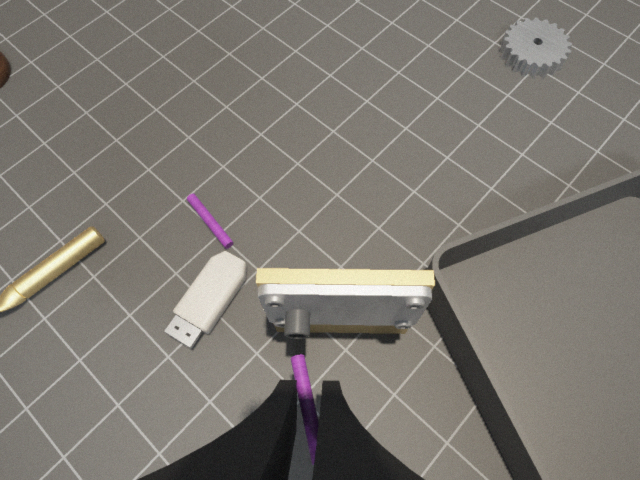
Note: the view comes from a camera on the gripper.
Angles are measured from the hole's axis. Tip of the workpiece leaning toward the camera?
No

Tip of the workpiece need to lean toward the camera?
Yes

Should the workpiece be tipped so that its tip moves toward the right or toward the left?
Its tip should move toward the right.

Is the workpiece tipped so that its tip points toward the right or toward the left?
Its tip points toward the left.

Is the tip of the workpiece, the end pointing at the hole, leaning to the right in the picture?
No
